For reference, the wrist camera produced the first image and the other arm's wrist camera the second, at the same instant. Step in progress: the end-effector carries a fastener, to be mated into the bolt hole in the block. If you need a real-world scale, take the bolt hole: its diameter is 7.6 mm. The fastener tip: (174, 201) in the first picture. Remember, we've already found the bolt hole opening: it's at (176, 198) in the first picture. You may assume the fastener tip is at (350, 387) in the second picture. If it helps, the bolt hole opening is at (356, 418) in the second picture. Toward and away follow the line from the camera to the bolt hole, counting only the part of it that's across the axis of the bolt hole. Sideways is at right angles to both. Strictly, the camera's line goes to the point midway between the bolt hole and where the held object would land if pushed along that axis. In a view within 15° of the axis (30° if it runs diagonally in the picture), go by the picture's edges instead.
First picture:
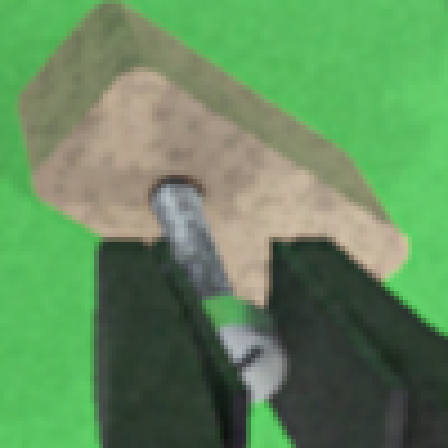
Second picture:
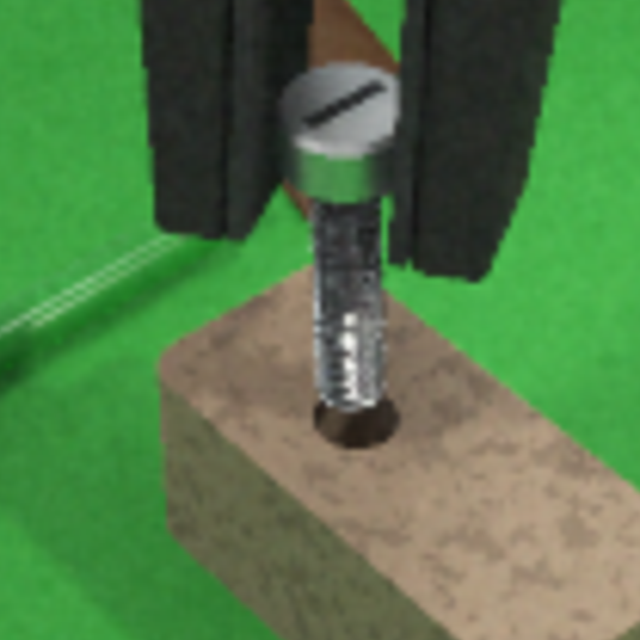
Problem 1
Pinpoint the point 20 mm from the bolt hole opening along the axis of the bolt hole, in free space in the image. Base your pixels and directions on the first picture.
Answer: (214, 296)
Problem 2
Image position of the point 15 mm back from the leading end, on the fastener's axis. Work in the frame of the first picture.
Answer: (200, 274)
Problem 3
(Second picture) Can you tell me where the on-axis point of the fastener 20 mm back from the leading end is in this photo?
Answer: (347, 213)
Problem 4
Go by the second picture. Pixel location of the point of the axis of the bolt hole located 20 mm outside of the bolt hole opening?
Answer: (358, 248)
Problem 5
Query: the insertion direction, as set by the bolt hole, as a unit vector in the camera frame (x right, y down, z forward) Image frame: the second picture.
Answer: [-0.05, 0.75, 0.66]
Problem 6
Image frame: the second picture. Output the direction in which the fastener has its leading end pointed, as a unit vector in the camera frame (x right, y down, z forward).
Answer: [-0.03, 0.76, 0.65]
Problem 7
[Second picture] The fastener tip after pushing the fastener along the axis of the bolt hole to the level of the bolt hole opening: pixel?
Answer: (350, 407)
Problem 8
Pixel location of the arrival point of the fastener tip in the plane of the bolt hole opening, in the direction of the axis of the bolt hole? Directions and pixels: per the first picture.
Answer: (170, 191)
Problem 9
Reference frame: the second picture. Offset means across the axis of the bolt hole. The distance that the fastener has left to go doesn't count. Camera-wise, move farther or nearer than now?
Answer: Nearer
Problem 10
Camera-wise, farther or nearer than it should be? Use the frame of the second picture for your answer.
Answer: Farther
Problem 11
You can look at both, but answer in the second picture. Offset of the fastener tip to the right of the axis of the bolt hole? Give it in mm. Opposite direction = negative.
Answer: -1
